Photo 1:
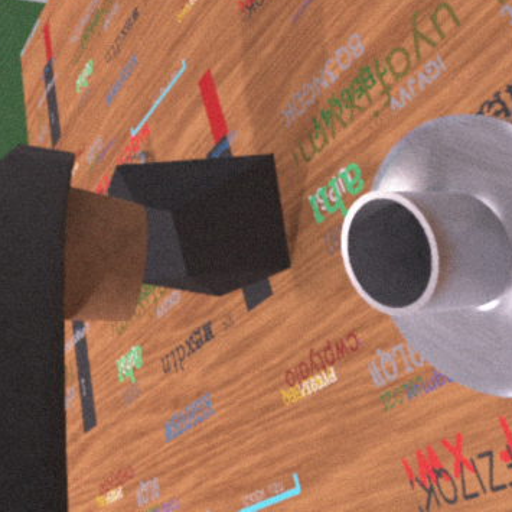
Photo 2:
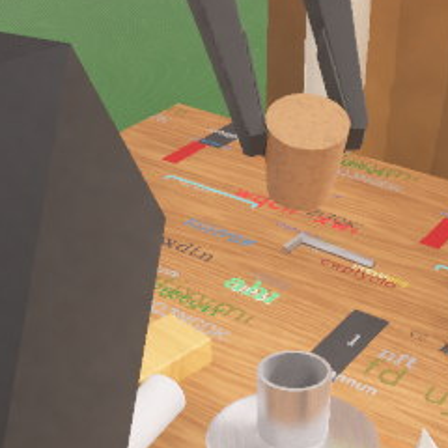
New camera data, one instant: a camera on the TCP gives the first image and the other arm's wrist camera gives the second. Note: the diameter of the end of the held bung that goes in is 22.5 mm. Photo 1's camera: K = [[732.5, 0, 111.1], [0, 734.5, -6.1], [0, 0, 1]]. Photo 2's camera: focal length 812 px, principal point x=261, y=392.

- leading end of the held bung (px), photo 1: x=134, y=261
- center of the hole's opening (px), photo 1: x=386, y=251
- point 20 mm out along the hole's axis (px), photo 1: x=322, y=254
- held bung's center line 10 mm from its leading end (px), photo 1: x=80, y=253
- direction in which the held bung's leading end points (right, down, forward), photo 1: [0.98, 0.17, 0.10]
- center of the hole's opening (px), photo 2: x=294, y=370
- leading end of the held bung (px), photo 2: x=299, y=187
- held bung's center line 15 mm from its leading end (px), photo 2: x=304, y=149
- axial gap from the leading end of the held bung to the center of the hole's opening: 67 mm
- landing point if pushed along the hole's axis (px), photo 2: x=293, y=370
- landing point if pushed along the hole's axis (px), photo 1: x=386, y=250
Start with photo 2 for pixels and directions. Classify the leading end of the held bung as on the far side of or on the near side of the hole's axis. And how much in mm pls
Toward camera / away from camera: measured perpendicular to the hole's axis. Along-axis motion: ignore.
0 mm
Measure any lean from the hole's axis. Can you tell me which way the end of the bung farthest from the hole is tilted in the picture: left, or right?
Right
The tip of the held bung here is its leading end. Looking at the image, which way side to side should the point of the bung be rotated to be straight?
Right
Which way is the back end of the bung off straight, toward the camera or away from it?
Toward the camera, by 23.0°.
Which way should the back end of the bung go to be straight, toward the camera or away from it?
Away from the camera, by 23.0°.
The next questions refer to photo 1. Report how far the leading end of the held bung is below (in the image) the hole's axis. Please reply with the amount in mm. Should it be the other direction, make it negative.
0
